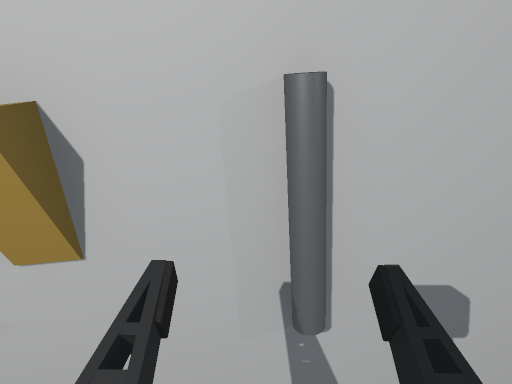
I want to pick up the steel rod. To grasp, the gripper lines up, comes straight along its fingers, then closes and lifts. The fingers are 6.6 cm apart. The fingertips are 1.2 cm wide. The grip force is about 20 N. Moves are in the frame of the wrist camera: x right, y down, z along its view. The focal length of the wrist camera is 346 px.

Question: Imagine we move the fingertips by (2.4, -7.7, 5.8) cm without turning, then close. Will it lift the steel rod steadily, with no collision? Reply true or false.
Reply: false

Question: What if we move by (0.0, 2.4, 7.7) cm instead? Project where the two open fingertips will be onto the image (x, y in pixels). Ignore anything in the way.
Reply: (208, 281) and (326, 283)

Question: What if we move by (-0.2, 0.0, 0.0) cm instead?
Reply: (171, 270) and (367, 274)
